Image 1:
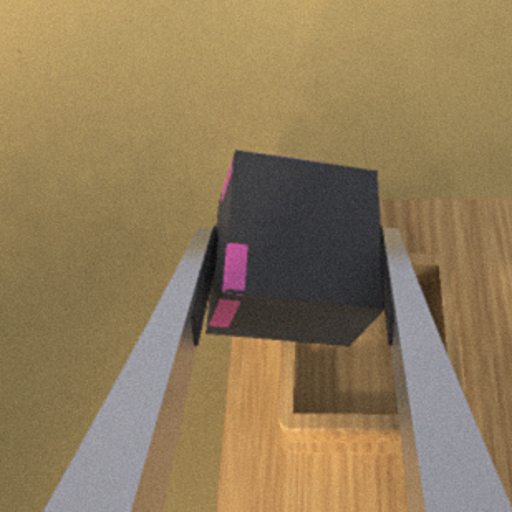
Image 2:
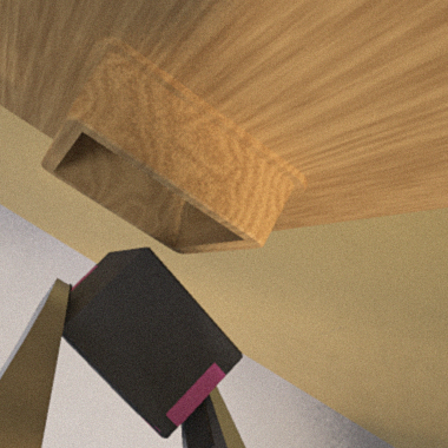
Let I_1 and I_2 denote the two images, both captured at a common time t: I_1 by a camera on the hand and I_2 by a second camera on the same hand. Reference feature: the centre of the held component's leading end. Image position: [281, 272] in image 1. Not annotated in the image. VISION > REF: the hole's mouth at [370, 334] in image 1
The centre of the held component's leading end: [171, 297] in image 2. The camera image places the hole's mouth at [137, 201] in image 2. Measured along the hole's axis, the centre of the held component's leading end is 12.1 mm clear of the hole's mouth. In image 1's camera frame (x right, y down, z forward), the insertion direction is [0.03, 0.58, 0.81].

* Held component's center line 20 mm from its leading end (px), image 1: [302, 234]
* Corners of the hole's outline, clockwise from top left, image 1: [297, 265], [439, 264], [452, 414], [292, 413]
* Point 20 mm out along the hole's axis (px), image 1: [372, 303]
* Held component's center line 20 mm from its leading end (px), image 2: [110, 358]
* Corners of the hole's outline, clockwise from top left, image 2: [82, 131], [244, 239], [174, 248], [53, 171]
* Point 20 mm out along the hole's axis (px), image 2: [90, 286]
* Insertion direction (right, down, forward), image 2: [0.48, -0.87, 0.12]
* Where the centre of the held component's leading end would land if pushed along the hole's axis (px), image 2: [195, 253]
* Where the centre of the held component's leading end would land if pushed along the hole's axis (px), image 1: [285, 292]
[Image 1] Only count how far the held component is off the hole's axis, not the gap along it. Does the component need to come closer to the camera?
Yes.
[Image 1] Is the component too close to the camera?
No.
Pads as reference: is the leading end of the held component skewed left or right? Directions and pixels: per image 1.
Left
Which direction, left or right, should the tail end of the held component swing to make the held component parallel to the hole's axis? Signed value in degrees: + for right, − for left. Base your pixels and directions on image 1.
-17
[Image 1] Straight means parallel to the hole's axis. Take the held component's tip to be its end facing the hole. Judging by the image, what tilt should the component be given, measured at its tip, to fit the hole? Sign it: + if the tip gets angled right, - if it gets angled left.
17°
